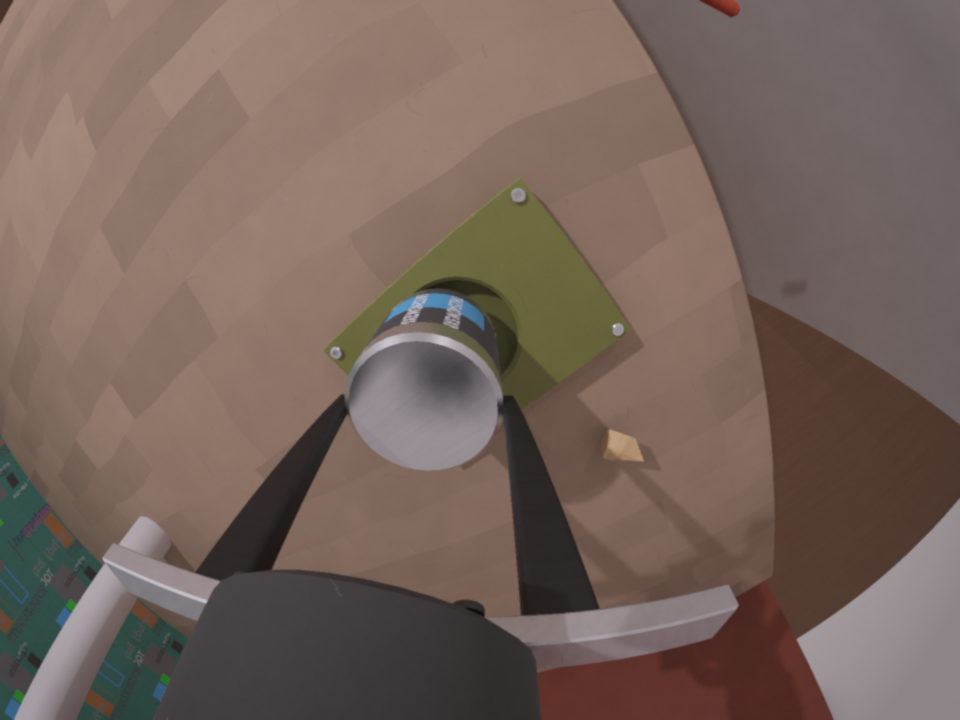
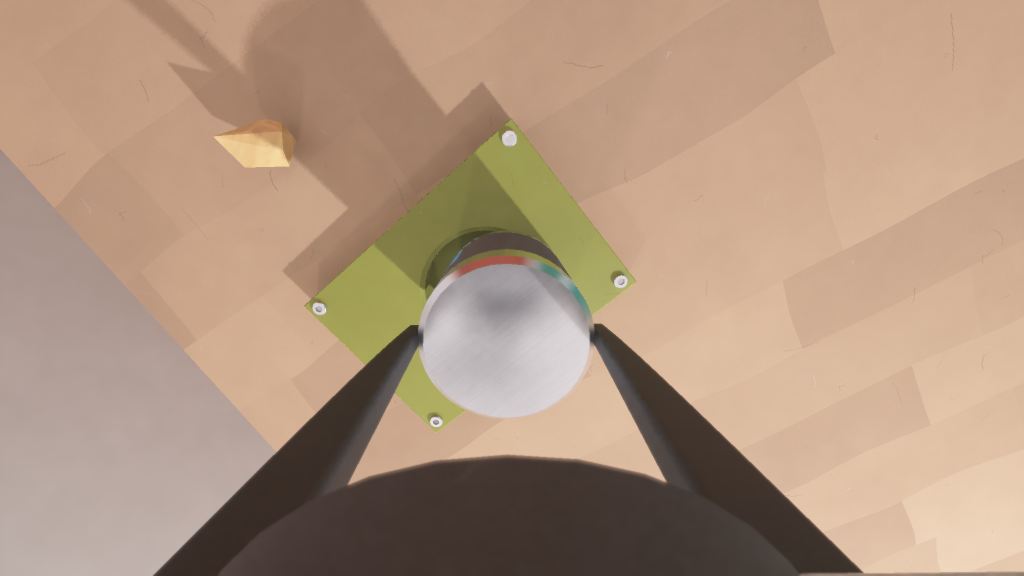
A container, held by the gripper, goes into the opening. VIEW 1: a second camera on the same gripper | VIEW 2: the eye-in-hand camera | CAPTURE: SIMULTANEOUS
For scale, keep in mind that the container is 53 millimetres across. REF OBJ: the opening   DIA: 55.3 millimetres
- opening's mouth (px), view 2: (486, 293)
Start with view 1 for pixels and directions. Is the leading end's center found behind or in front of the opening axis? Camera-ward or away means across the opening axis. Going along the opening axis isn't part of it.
behind
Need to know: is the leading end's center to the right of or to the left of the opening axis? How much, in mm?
8.2 mm left
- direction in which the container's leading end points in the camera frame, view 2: [-0.01, -0.28, 0.96]
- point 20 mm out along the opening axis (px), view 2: (483, 307)
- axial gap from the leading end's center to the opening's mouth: 0.2 mm
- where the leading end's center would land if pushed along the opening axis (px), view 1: (438, 343)
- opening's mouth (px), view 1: (458, 340)
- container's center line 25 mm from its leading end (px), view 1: (432, 366)
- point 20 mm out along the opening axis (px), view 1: (455, 357)
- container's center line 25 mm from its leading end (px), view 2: (506, 307)
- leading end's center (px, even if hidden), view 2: (506, 289)
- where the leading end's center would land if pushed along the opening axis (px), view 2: (506, 289)
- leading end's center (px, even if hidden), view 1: (438, 343)
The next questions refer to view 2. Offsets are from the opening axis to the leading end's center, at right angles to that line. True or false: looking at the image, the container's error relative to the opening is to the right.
True
